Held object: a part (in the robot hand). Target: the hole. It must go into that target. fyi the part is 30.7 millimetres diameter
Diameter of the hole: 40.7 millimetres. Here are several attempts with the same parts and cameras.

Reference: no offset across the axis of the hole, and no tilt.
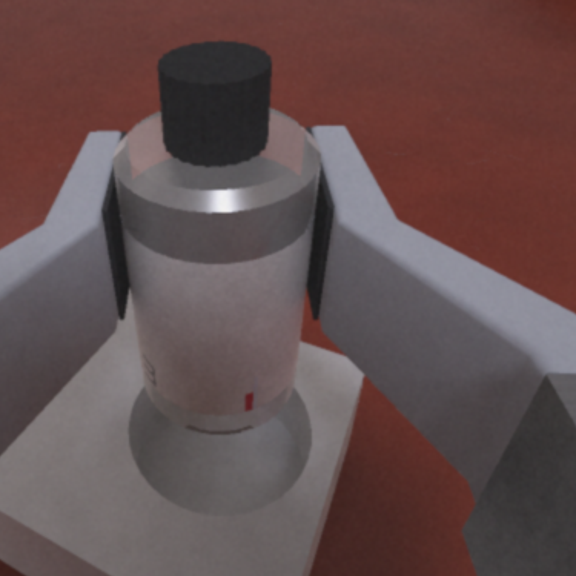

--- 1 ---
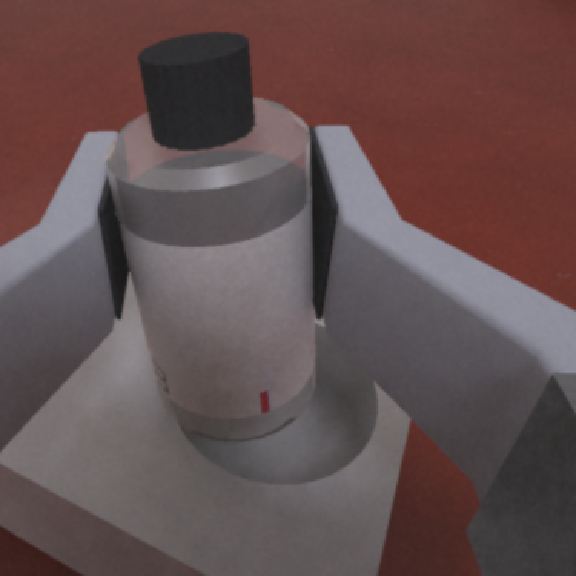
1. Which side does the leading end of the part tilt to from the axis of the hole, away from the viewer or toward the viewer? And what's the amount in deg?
Toward, 5 deg
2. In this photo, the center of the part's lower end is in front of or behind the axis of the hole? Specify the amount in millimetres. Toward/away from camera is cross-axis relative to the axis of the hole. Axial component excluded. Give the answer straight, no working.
In front, 1.4 mm
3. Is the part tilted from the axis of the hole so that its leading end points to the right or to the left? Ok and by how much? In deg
Right, 6 deg
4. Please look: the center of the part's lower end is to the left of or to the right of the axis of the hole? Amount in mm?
Left, 7.0 mm
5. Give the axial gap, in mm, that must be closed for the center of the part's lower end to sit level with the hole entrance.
2.2 mm

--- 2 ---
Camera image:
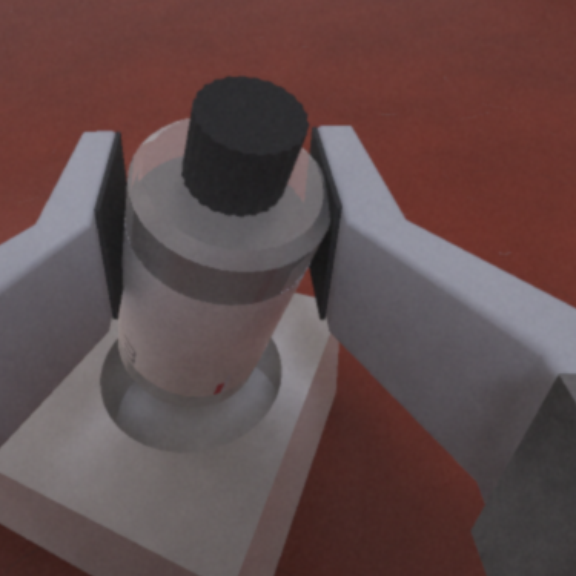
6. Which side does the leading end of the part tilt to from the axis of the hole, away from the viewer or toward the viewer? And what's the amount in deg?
Away, 16 deg
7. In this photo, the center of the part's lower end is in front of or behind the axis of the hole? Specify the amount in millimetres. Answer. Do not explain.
Behind, 2.3 mm
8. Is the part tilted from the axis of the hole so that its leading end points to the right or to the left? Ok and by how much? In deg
Left, 12 deg
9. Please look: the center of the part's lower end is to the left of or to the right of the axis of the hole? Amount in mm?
Right, 0.5 mm
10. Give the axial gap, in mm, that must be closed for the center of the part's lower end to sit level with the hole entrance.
6.0 mm

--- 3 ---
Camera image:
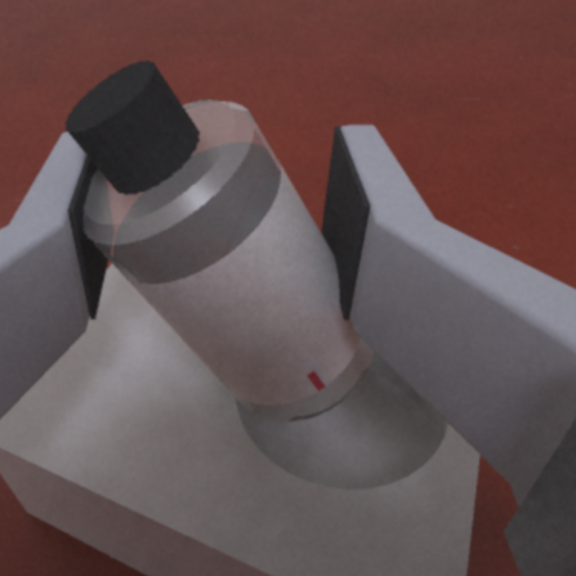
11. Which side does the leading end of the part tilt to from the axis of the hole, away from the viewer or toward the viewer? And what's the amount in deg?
Away, 5 deg
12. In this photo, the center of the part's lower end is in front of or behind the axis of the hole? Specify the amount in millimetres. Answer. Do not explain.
Behind, 3.4 mm
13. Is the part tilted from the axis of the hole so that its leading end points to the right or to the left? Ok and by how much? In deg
Right, 21 deg
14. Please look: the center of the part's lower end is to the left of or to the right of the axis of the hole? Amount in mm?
Left, 6.7 mm
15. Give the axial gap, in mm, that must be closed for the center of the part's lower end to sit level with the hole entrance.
6.3 mm

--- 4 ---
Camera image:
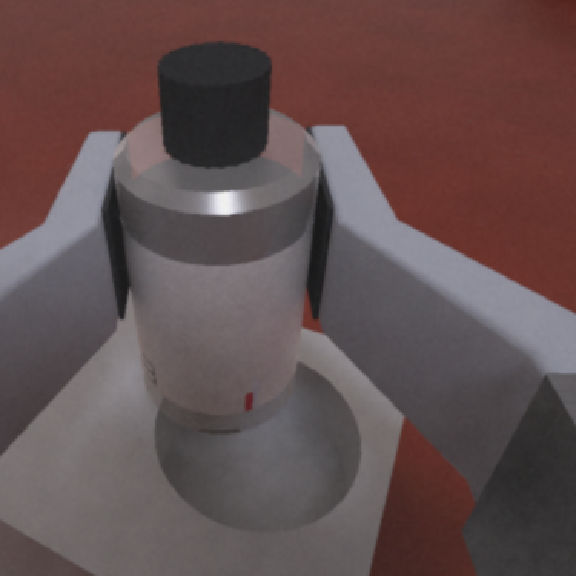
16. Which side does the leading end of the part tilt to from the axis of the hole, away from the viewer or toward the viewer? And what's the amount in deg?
Away, 2 deg
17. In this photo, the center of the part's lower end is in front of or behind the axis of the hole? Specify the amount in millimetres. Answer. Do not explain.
Behind, 7.7 mm
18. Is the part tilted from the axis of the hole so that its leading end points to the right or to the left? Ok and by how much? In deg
0 deg
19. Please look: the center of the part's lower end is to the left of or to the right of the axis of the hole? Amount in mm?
Left, 7.6 mm
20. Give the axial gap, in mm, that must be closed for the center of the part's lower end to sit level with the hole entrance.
7.4 mm

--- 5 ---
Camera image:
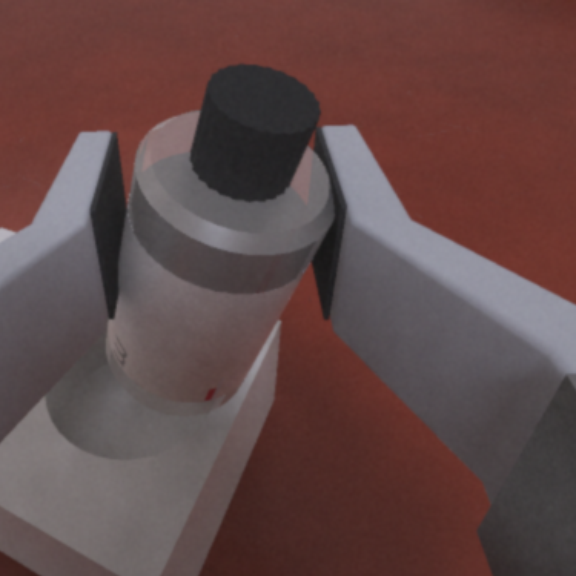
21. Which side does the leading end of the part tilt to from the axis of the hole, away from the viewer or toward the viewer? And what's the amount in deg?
Away, 10 deg
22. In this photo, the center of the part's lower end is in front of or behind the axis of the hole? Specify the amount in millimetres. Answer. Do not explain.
In front, 4.4 mm
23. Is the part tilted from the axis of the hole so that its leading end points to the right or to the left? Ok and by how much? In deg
Left, 12 deg
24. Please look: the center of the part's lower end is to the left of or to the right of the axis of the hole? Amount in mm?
Right, 10.5 mm
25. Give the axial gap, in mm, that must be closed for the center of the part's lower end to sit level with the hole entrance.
12.6 mm

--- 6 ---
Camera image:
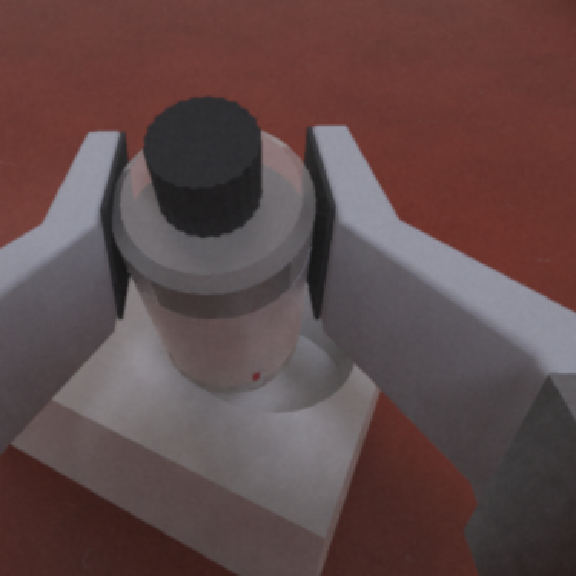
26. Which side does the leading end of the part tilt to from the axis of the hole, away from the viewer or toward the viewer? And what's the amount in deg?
Away, 21 deg
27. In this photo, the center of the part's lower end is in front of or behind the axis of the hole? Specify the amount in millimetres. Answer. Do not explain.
In front, 2.4 mm
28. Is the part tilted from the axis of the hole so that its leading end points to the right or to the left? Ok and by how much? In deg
Right, 2 deg
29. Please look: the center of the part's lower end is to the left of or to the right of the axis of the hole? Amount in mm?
Left, 8.3 mm
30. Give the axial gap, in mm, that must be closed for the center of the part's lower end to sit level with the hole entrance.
5.0 mm
